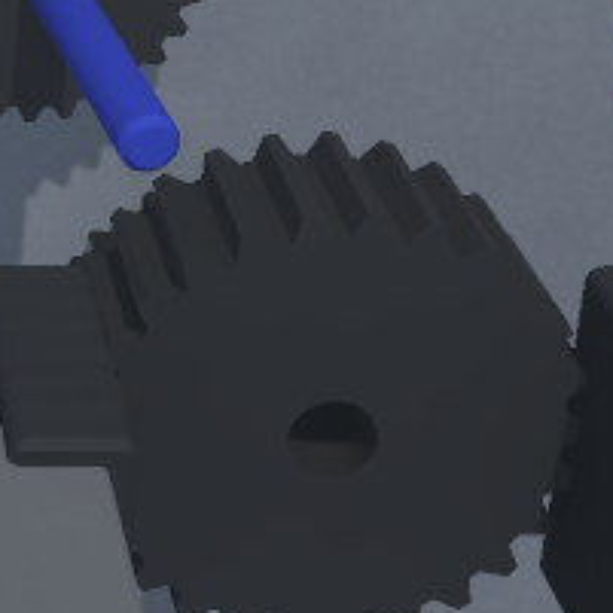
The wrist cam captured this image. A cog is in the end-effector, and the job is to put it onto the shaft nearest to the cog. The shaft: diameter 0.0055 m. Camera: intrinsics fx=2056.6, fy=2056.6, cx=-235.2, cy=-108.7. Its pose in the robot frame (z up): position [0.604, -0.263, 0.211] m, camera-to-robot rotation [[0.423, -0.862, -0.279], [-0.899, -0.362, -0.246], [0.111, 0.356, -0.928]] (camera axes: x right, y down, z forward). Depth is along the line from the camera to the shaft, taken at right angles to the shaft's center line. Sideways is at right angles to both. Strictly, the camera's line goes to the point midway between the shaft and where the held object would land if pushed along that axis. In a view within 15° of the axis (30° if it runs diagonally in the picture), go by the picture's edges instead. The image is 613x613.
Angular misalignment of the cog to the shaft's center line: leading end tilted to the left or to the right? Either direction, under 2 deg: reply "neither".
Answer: right
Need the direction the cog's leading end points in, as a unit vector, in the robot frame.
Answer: [0.04, -0.11, -0.99]
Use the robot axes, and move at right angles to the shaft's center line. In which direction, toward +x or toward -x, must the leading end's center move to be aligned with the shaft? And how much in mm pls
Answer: 2.1 mm -x
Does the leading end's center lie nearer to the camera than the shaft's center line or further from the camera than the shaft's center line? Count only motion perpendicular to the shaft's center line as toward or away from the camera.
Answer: nearer
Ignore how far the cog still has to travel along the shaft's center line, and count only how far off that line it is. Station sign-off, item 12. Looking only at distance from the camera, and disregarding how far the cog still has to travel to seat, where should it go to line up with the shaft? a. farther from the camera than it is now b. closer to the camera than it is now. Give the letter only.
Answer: a
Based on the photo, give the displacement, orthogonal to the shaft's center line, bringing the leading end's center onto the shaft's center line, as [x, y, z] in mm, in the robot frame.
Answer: [-2.1, -1.0, 0.0]
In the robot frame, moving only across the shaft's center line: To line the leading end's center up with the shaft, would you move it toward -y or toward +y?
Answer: -y
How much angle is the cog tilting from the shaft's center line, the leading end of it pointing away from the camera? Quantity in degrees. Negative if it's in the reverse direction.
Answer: +4
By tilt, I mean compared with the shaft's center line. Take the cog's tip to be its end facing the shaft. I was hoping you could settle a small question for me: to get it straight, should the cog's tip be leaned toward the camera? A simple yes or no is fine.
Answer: Yes
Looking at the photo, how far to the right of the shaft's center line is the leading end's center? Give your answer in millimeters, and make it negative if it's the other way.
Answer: +1.2
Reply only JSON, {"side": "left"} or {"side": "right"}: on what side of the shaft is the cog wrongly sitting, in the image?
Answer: {"side": "right"}
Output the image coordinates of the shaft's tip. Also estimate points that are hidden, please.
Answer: (151, 147)
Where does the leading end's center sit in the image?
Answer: (291, 344)
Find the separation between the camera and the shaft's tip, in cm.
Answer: 17.7 cm
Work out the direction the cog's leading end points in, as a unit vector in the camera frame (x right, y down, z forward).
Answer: [0.00, -0.35, 0.94]
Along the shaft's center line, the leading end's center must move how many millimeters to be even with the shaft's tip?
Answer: 33.0 mm
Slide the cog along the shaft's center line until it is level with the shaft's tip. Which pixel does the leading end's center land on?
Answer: (153, 123)
